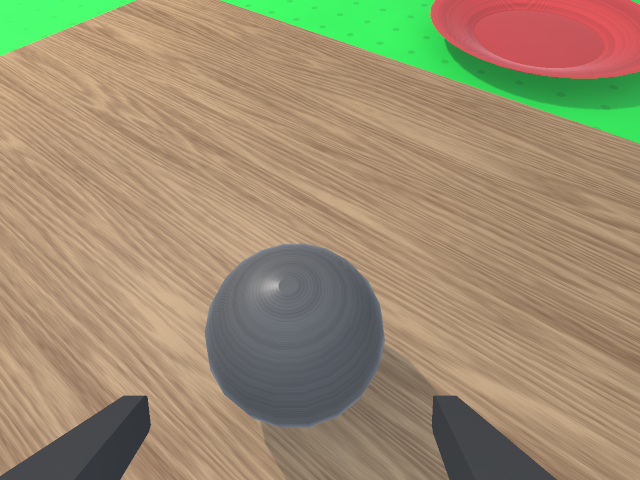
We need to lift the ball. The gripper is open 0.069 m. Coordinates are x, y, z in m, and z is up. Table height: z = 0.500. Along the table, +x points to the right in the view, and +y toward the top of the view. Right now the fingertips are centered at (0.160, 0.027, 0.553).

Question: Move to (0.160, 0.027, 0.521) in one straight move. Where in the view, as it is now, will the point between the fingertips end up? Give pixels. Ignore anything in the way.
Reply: (298, 438)

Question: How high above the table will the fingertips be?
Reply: 0.021 m

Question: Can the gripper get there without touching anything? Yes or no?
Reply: Yes

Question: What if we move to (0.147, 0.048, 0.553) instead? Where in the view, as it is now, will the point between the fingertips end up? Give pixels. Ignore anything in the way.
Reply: (246, 330)

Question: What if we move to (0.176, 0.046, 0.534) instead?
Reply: (349, 361)

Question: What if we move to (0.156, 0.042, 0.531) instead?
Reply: (284, 379)

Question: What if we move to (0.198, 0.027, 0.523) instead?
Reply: (426, 436)

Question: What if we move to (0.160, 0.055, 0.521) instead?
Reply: (301, 349)

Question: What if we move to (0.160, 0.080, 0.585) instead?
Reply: (288, 159)

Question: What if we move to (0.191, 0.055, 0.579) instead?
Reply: (420, 250)

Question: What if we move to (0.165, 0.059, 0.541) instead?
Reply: (312, 311)
